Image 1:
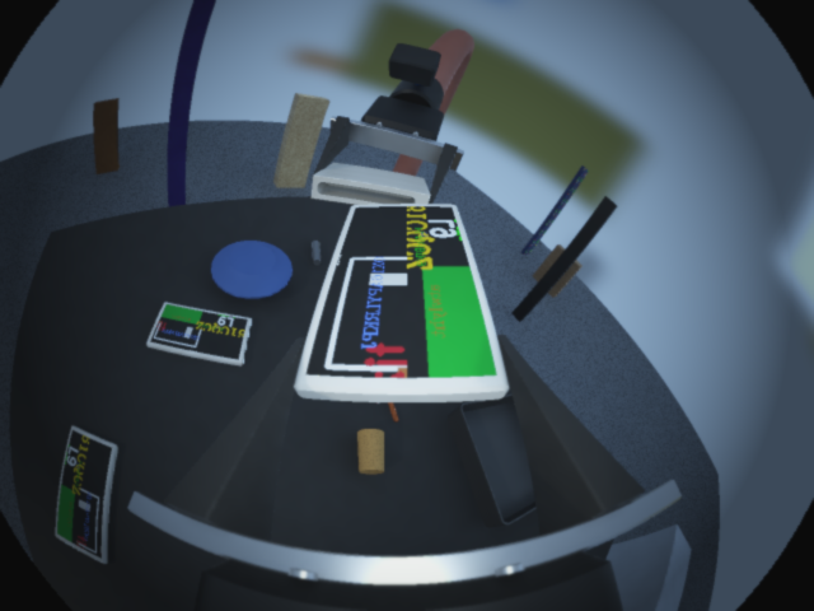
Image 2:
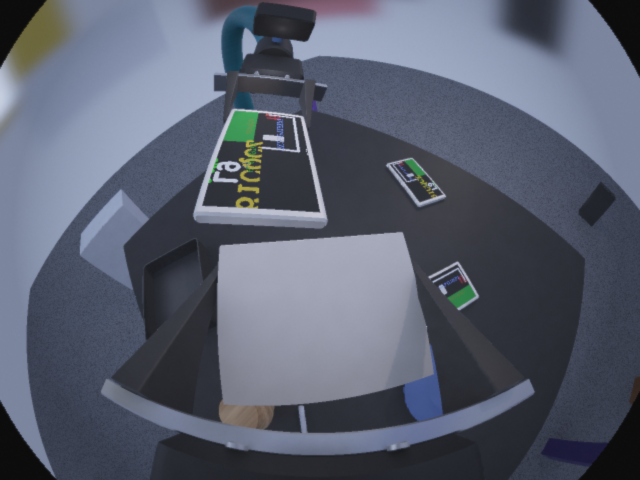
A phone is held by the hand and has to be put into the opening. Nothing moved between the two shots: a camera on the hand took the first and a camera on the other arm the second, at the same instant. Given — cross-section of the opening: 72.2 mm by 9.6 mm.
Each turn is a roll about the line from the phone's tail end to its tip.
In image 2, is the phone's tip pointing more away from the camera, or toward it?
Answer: Toward
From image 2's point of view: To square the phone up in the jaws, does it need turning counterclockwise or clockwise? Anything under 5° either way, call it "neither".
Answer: neither
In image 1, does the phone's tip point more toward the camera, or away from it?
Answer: Away
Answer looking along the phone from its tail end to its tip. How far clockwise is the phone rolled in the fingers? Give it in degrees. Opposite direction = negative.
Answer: -0.2
